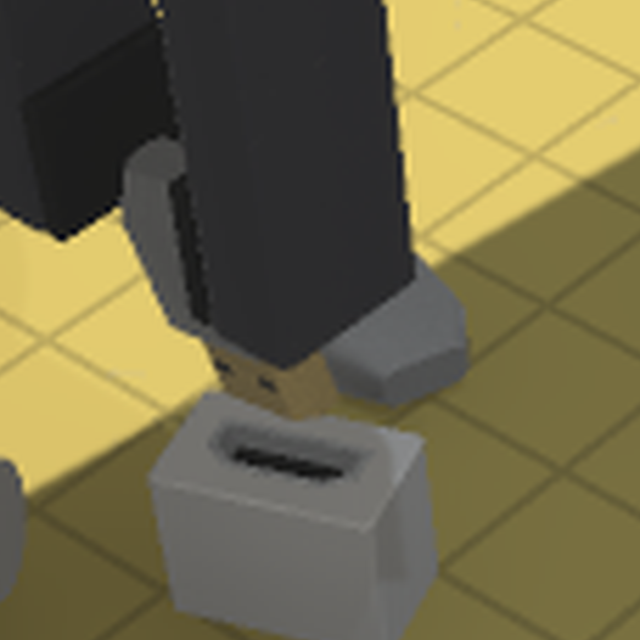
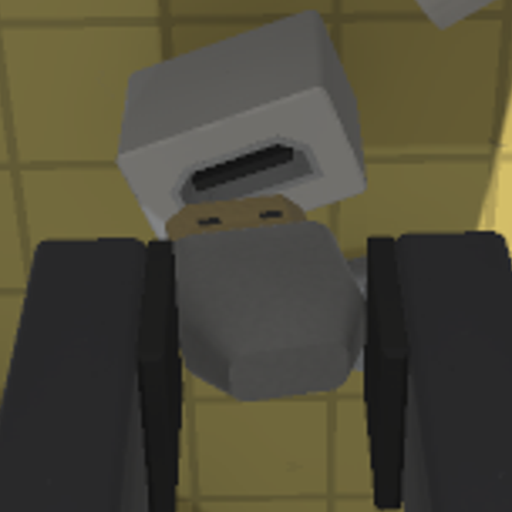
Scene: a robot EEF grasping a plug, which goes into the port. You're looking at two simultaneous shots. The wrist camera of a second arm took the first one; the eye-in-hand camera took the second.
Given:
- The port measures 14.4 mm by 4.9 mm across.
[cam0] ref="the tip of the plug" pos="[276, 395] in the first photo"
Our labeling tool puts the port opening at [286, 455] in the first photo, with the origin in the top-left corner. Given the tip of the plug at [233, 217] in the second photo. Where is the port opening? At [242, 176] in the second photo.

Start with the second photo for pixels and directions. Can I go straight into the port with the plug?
No. Swing the plug's tail end 10° left and 7° farther from the camera, pivoting on its tip. Roll it 21° counterclockwise, as seen from its tail end. Shift the plug 0.9 mm right and 0.7 mm farther from the camera. Then push it straight in.
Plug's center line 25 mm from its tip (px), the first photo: [185, 187]
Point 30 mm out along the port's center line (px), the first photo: [247, 212]
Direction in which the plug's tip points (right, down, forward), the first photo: [0.20, 0.68, 0.71]
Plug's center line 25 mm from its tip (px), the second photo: [283, 353]
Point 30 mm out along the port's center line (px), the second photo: [240, 361]
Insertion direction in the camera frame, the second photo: [-0.01, -0.55, 0.84]
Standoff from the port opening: 8.8 mm
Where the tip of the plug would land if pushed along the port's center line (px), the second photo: [234, 170]
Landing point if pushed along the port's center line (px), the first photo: [286, 462]
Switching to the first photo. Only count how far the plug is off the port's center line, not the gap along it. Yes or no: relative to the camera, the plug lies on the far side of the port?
No
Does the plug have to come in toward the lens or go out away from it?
out
